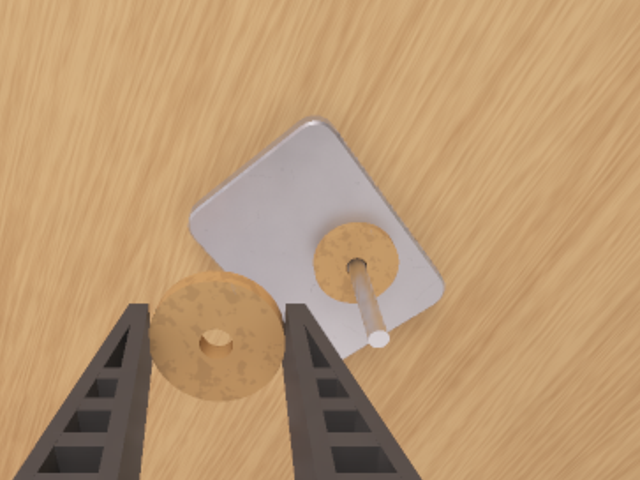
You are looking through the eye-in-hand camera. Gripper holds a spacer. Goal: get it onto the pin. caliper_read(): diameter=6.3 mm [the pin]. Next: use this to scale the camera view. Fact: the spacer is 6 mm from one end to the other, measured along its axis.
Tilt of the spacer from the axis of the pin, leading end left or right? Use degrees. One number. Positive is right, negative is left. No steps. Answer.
2

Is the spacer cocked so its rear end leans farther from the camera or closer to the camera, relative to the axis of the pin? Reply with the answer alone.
closer

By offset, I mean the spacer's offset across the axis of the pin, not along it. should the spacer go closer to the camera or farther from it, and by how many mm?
farther from the camera, 35.6 mm

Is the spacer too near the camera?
Yes

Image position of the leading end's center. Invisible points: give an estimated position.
[218, 331]

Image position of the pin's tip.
[378, 339]

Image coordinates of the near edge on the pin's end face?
[378, 330]

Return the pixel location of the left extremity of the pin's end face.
[368, 340]

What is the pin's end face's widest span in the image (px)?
21 px

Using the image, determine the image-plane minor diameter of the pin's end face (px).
17 px

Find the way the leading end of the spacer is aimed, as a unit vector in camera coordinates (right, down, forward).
[0.09, -0.47, 0.88]

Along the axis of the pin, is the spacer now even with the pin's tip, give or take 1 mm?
no

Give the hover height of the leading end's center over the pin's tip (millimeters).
39.2 mm

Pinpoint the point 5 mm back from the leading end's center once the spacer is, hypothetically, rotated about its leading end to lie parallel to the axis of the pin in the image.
[217, 343]

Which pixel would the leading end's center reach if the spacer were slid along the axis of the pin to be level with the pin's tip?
[223, 256]
